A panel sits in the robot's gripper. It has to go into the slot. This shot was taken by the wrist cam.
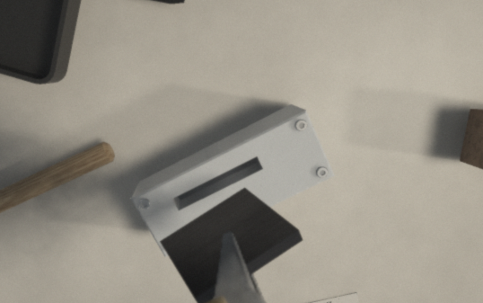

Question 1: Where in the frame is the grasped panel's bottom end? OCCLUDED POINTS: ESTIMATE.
[205, 218]
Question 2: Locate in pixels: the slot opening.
[217, 184]
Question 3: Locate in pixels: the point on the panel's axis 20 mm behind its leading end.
[221, 236]
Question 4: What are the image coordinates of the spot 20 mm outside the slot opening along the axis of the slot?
[218, 194]
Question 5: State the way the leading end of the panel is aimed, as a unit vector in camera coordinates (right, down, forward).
[-0.35, -0.37, 0.86]
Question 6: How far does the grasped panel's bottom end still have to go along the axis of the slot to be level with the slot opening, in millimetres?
24.3 mm
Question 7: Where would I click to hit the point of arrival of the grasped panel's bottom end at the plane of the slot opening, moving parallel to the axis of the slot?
[204, 203]
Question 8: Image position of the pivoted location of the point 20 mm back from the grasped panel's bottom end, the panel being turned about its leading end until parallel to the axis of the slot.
[205, 233]
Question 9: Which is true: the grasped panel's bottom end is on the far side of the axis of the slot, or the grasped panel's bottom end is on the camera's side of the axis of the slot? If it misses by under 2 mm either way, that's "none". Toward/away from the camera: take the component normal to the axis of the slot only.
far side
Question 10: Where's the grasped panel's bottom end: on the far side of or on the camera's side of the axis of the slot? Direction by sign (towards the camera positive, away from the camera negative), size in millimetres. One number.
-9.7
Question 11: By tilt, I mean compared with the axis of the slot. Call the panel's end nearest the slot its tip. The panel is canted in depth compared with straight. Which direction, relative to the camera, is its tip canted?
Toward the camera
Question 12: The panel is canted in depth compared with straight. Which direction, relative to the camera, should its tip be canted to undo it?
Away from the camera
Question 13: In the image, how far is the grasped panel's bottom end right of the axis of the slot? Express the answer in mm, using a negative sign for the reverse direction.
-7.6
